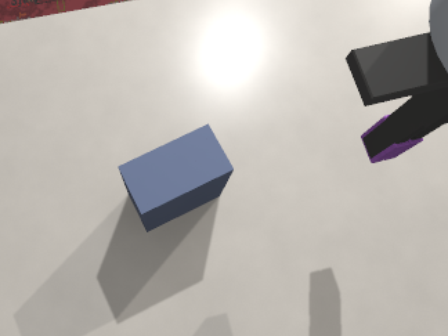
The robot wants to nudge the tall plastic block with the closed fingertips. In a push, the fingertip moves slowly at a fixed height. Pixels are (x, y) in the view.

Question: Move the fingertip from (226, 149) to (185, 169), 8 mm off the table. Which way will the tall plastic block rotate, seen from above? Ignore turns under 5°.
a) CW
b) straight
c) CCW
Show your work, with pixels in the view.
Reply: In the view, it goes mostly left.
The center of mass is at (174, 183). Projected to the push's height, it's at (174, 192).
The push's line passes above the center of mass.
Pushing left, above the center of mass, turns it counterclockwise.
Answer: c
